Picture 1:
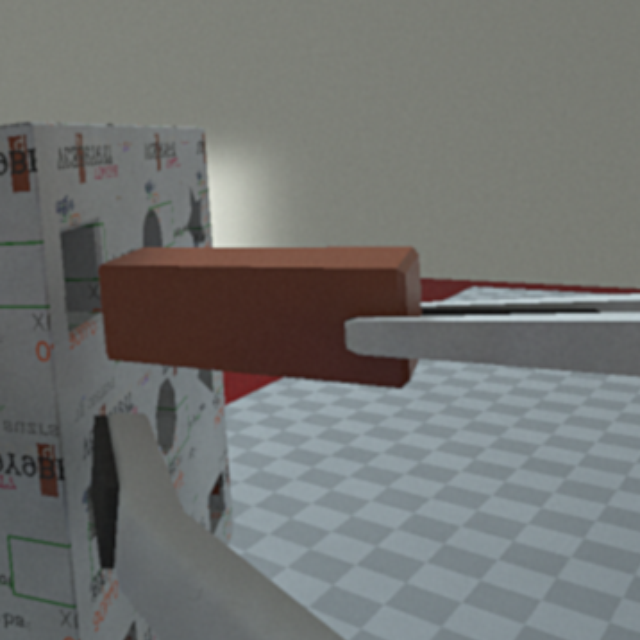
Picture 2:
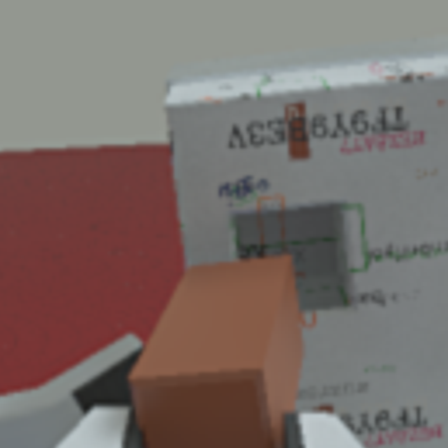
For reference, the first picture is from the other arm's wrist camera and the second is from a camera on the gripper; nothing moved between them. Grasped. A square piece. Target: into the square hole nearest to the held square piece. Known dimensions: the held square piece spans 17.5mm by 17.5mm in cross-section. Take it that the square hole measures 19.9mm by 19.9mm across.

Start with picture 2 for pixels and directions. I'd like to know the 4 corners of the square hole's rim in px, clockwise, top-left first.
[231, 216], [342, 204], [351, 308], [243, 320]
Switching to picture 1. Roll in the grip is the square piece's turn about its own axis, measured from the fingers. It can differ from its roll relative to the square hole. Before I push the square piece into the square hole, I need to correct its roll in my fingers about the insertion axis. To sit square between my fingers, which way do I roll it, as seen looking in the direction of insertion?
Clockwise
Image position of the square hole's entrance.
[85, 275]
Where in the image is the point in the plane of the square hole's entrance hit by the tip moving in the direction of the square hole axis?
[70, 301]
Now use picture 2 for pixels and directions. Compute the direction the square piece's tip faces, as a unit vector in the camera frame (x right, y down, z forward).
[0.15, -0.30, 0.94]
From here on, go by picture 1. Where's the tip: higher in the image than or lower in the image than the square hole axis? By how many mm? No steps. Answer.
5.2 mm lower
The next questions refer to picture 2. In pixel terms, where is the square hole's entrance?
[292, 263]
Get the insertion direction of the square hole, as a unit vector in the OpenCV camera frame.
[0.01, -0.28, 0.96]
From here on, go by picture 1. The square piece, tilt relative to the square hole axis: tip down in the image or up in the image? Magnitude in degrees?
2.1° up
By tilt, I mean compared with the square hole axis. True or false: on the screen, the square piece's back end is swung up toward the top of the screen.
False
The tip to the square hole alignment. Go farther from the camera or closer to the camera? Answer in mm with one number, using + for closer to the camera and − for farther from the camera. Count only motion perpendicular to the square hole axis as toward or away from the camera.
-7.8
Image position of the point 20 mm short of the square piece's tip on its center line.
[225, 305]
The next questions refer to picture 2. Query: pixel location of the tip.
[247, 306]
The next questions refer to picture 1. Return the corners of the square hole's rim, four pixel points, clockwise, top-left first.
[61, 233], [97, 222], [105, 312], [70, 334]
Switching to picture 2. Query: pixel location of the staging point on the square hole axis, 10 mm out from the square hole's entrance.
[296, 280]
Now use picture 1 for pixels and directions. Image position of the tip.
[121, 301]
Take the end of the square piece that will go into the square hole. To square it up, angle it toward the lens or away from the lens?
Toward the lens
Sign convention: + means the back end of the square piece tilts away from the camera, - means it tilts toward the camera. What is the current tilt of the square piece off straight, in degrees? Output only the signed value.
-7.7
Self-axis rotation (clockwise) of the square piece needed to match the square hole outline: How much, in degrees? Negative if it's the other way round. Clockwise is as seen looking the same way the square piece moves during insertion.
2.0
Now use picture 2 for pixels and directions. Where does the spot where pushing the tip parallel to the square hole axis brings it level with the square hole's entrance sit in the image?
[246, 287]
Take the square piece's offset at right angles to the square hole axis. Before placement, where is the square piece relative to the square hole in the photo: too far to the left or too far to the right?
It's too far to the left.
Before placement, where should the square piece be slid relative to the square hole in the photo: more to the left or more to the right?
It should be slid more to the right.
